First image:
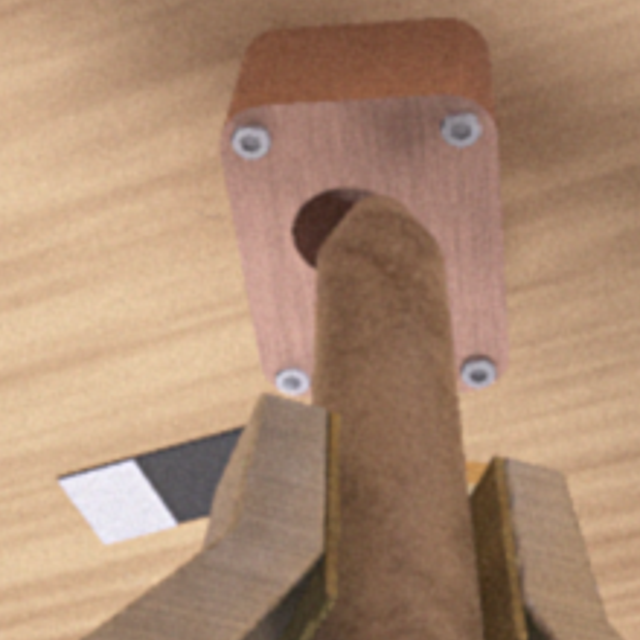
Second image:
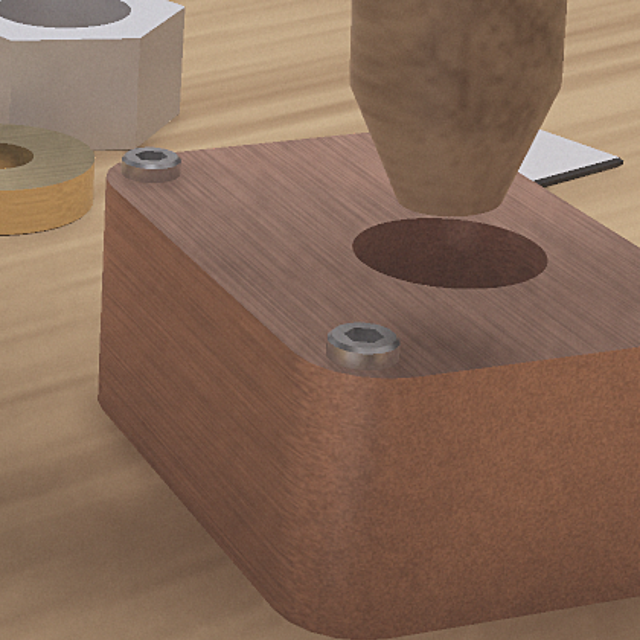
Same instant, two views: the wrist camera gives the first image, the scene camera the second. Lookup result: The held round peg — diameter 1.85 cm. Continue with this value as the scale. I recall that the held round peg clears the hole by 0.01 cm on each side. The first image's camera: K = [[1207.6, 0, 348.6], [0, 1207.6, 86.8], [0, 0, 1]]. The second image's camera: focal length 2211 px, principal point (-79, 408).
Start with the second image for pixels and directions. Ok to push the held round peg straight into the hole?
Not yet. Swing the held round peg's rear end 3° right, pivoting on its tip. Move the held round peg 0.5 mm right and 11.4 mm farther from the camera. Then guide it straight in.
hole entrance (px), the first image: (348, 234)
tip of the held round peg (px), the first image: (379, 220)
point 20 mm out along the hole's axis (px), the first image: (340, 315)
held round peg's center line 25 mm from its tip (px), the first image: (382, 333)
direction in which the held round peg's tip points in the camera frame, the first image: [0.00, -0.51, 0.86]
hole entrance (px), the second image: (449, 252)
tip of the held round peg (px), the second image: (449, 198)
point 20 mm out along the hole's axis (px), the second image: (471, 54)
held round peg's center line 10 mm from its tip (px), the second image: (454, 93)
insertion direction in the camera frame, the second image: [0.00, 0.90, 0.43]
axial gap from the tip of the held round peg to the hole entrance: 9.6 mm
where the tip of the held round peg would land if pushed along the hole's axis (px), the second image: (438, 295)
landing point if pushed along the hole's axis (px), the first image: (381, 184)

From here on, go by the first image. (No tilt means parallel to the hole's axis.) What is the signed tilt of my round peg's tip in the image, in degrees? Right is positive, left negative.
-3°

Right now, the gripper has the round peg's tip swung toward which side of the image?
Left

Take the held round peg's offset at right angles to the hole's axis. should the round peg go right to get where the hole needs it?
no

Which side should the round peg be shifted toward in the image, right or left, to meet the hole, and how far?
Left, 4.6 mm

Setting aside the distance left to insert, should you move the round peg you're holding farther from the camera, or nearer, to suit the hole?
Farther

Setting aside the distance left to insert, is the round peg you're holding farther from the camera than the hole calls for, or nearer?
Nearer
